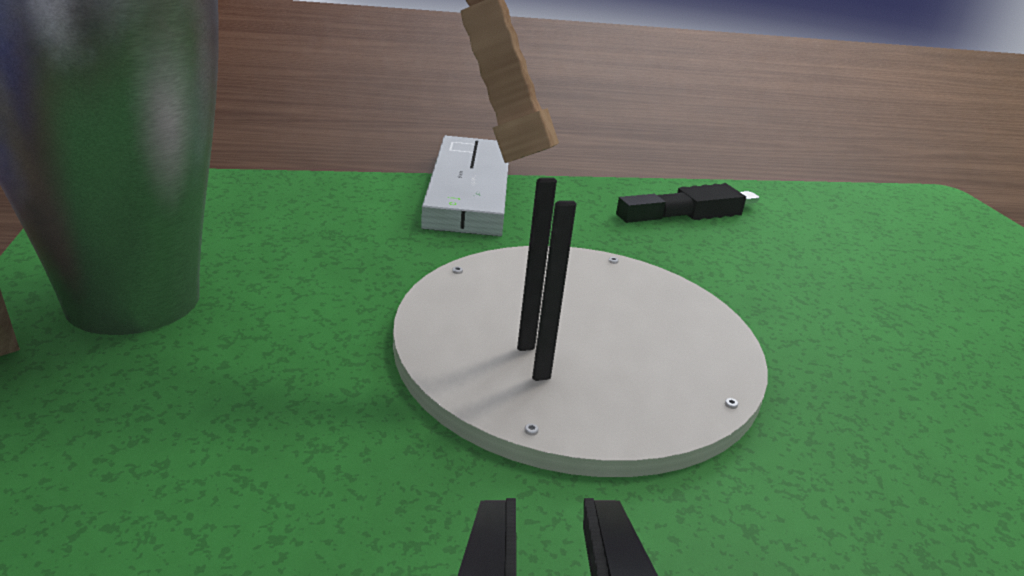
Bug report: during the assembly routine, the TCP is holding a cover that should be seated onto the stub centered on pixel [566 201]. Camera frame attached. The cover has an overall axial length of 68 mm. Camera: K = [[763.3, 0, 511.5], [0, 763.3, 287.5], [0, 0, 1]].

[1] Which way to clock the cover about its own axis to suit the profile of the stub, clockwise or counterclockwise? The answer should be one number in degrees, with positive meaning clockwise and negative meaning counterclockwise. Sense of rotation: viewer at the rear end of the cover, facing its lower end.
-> -30
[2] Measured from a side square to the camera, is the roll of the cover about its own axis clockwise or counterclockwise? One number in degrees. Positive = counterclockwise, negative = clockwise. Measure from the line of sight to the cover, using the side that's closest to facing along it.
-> -15
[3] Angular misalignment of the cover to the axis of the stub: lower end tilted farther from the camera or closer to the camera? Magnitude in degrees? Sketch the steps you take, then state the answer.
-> If it were straight, the cover would be seen about 70° from end-on
It's seen about 88° from end-on
Its rear end leans 88 - 70 = 18° farther from the camera, so its lower end points closer to the camera
So: closer, 18°
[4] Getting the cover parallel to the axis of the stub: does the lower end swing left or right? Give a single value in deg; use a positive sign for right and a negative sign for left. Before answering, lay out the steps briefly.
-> Lower end at (532, 153)
30 mm back along its center line: (499, 57)
If it were straight, that would be at (543, 54)
The difference has a component of 44.6 px left
At about 3.41 px/mm, that's 44.6 / 3.41 = 13.1 mm
Its rear end leans asin(13.1 / 30) = 26° that way, so its lower end points right
So: -26
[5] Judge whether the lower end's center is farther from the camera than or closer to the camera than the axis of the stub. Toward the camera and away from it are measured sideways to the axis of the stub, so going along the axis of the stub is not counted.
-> farther
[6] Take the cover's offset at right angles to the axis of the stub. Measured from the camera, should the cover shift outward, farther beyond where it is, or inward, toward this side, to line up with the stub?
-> Inward
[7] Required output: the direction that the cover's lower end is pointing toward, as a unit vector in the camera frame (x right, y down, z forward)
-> [0.33, 0.92, 0.19]
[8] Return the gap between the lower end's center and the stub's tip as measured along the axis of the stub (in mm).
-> 8.0 mm
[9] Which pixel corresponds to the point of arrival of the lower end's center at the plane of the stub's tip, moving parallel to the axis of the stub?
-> (529, 177)
